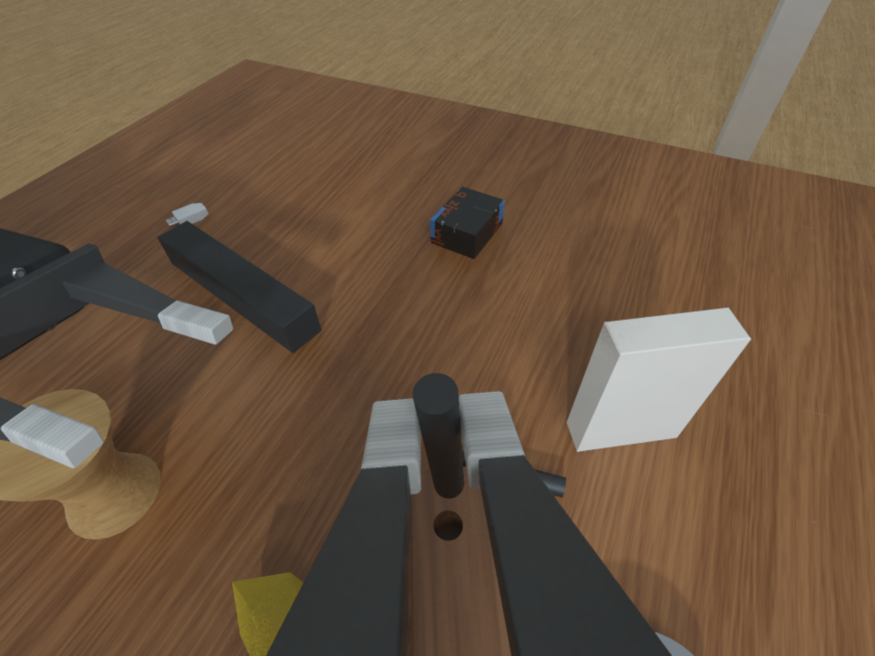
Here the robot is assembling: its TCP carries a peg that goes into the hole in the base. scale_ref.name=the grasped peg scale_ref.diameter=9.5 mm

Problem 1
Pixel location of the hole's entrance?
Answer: x=448, y=525

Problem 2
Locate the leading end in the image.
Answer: x=449, y=483

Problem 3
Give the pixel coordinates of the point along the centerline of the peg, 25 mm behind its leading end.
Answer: x=444, y=455

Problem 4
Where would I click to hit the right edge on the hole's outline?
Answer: x=463, y=525

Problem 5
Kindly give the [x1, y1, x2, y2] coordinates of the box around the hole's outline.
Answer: [433, 510, 463, 540]

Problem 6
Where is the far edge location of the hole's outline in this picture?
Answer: x=448, y=510

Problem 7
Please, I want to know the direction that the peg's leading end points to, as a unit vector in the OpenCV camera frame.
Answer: [0.06, 0.56, 0.83]

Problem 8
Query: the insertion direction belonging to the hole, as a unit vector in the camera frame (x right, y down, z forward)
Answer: [0.01, 0.65, 0.76]

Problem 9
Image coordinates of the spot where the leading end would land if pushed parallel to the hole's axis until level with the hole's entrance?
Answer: x=448, y=527

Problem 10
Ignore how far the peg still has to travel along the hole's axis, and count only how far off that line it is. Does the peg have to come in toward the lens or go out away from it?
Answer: out

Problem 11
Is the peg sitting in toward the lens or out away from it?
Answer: in

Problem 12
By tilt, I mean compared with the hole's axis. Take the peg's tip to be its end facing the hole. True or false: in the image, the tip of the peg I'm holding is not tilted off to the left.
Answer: True

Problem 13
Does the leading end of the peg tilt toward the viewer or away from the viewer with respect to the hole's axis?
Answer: away
